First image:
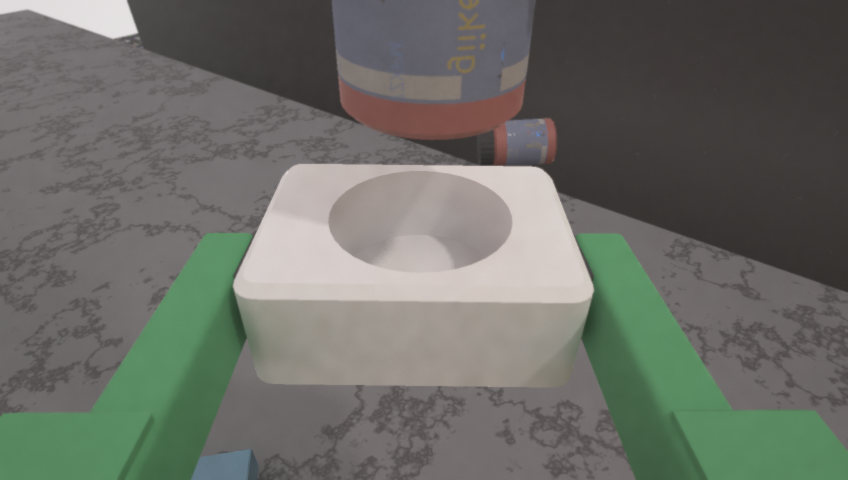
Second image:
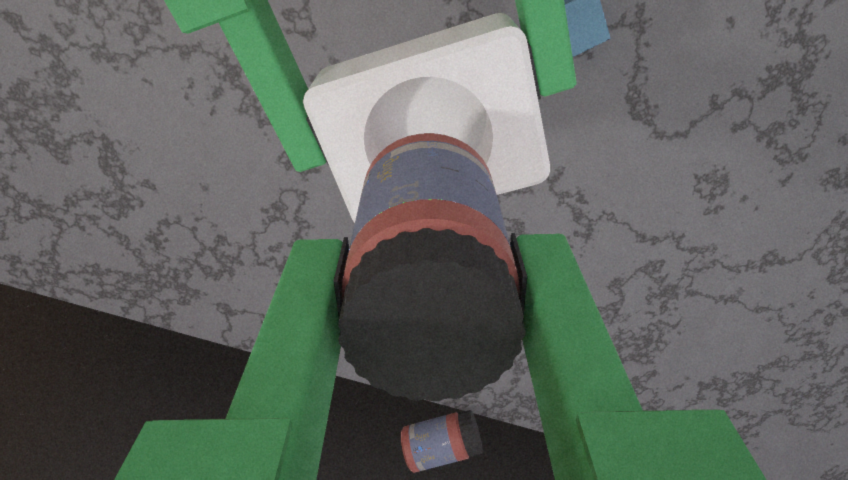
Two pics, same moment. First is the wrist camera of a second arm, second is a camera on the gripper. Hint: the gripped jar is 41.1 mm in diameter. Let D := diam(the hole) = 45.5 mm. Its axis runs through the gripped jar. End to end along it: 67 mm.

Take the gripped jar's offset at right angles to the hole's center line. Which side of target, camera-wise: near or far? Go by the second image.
Far.
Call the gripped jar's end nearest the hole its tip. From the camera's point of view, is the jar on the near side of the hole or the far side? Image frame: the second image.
The far side.
